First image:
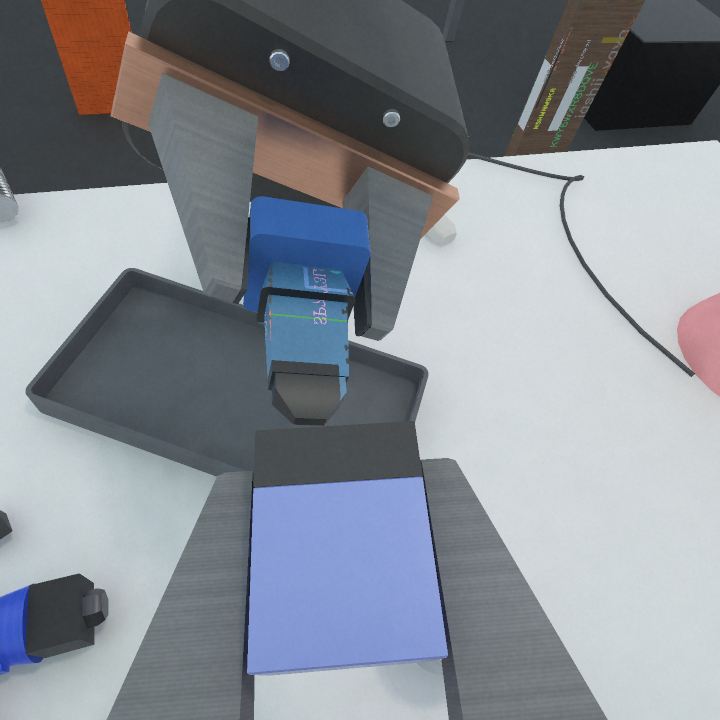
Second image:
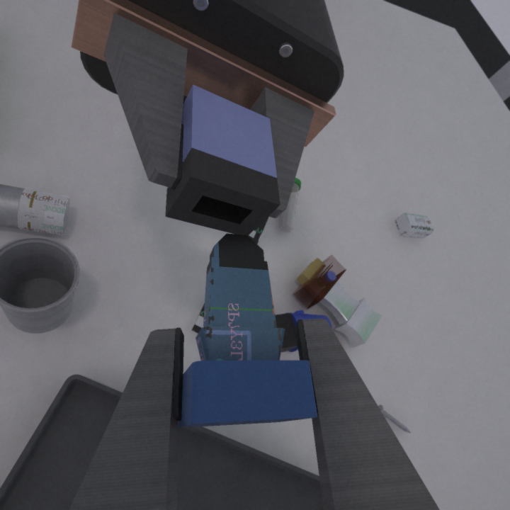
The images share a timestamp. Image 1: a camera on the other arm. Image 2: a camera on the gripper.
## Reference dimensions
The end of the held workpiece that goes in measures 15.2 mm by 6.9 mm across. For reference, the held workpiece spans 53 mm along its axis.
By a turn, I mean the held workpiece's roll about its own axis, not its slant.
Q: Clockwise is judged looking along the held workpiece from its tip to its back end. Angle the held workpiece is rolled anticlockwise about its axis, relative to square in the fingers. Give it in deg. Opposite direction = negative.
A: 16

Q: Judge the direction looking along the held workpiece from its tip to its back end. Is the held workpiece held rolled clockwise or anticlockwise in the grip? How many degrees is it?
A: 16° anticlockwise
